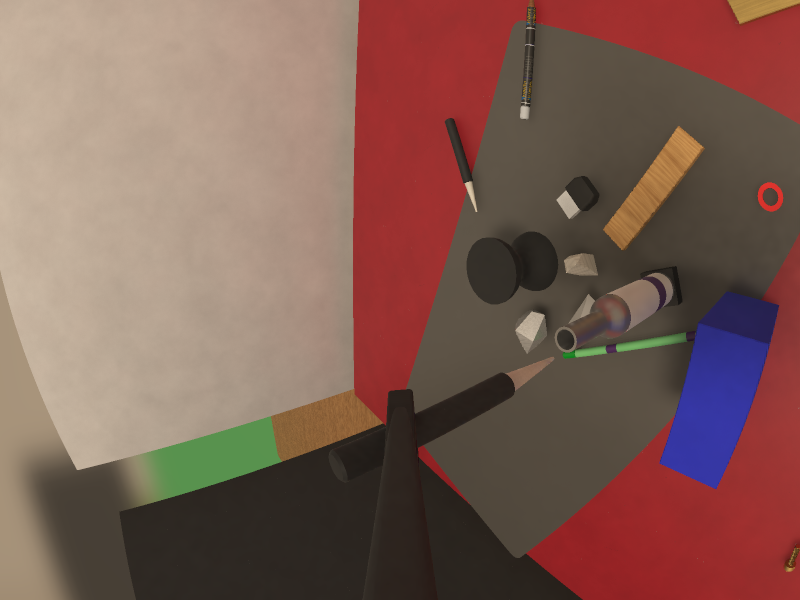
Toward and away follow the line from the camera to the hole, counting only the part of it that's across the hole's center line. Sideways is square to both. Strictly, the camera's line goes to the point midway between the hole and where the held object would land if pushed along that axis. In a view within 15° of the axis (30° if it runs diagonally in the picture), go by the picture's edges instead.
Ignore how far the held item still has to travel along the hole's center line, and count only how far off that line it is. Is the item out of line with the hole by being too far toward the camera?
Yes
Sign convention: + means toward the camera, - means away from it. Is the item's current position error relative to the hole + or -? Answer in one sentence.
The error is +.
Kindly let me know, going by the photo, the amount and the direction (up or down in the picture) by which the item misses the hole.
Down, 5.1 mm
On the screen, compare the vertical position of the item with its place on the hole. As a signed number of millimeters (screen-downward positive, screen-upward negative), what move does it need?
-5.1 mm
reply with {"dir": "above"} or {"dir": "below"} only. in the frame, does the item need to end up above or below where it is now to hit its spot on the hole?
{"dir": "above"}
